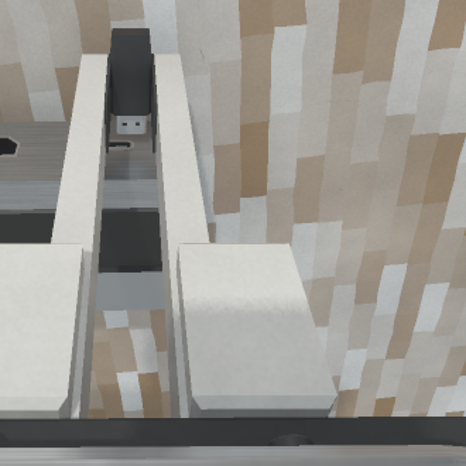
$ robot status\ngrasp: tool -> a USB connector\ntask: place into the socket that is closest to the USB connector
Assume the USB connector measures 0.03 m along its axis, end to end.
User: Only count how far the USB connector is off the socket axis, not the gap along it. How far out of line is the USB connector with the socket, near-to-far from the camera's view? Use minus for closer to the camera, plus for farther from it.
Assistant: -1.3 mm
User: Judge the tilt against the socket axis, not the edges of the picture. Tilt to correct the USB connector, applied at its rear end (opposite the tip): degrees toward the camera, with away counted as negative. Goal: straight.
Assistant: 7.9°
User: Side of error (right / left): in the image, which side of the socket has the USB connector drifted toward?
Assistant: Right
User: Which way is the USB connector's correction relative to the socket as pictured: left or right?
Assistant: Left
